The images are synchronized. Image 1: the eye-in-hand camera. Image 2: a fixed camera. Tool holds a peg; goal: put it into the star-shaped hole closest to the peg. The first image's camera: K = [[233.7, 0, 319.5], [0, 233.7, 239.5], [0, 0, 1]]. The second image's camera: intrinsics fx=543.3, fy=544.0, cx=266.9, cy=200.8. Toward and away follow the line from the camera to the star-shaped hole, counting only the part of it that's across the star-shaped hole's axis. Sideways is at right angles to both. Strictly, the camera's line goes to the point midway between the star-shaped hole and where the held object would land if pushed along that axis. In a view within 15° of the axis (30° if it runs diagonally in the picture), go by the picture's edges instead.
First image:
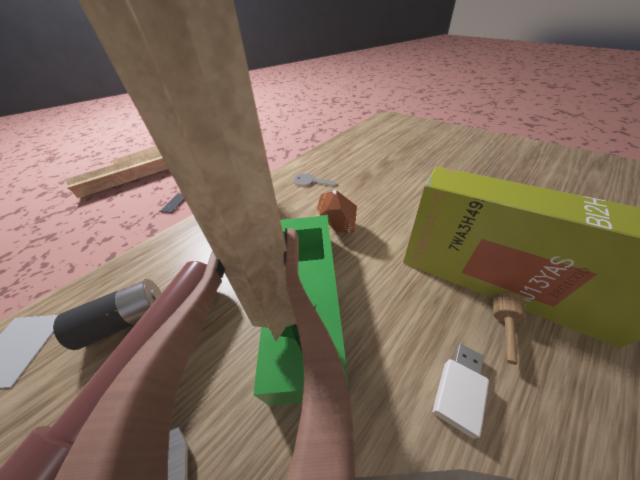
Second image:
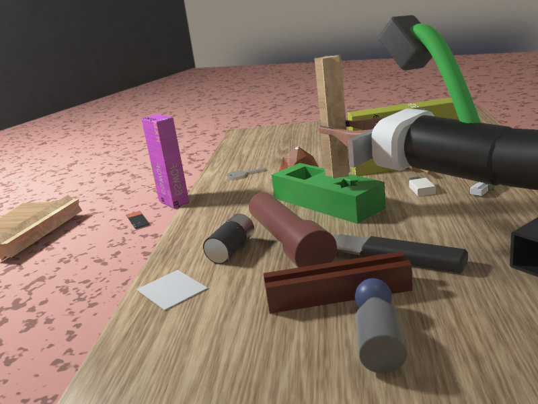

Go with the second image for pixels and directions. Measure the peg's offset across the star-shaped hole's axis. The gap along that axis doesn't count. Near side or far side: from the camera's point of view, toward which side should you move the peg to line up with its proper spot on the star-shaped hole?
Far side
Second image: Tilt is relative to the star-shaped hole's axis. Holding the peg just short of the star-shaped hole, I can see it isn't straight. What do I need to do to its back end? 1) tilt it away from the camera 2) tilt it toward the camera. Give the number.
2
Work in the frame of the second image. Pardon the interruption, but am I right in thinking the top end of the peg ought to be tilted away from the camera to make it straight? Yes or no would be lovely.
No
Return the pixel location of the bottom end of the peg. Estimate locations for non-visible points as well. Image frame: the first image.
(278, 316)
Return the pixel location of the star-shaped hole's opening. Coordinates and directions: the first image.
(302, 325)
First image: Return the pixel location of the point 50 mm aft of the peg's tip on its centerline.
(253, 246)
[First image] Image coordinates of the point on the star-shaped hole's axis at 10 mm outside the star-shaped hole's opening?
(299, 317)
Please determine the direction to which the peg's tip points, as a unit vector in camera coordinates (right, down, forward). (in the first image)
[0.05, 0.72, 0.69]
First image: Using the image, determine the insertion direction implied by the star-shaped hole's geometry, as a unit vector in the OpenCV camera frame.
[0.08, 0.69, 0.72]
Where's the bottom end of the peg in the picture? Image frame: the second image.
(338, 175)
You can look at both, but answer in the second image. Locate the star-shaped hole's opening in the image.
(347, 183)
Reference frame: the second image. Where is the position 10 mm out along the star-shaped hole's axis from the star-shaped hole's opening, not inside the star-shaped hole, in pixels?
(346, 173)
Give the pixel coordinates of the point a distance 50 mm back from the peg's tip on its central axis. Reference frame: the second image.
(334, 123)
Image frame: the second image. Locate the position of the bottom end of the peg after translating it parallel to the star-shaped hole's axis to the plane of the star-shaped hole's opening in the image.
(339, 186)
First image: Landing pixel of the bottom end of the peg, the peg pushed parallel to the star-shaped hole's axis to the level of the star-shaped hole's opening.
(282, 326)
